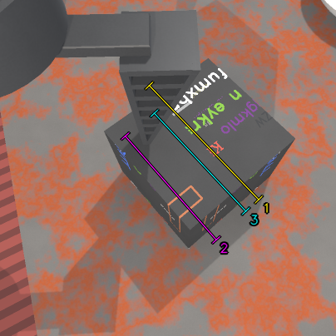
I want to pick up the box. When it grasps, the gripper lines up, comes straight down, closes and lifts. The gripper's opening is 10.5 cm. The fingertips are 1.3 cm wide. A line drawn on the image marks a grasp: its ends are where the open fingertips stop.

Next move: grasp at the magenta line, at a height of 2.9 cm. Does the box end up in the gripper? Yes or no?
Yes
